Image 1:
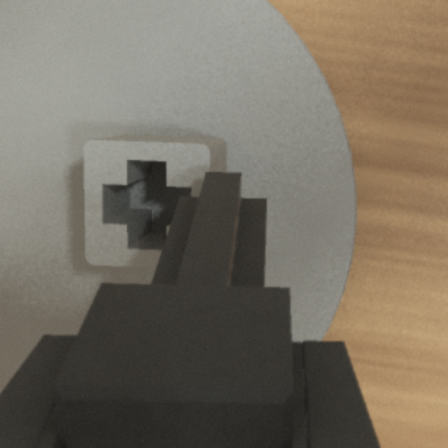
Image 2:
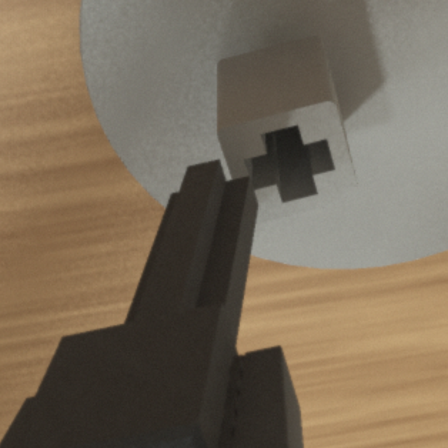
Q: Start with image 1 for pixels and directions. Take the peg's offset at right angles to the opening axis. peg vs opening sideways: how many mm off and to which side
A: 16 mm, right
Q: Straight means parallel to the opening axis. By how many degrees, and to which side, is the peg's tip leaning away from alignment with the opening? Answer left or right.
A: 3 degrees, left
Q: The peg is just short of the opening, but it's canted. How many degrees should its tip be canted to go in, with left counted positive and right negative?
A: -3°
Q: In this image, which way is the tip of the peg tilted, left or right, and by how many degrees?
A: Left, 3 degrees
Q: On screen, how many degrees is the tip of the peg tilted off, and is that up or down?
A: 11°, up
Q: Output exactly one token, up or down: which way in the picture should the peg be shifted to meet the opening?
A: up
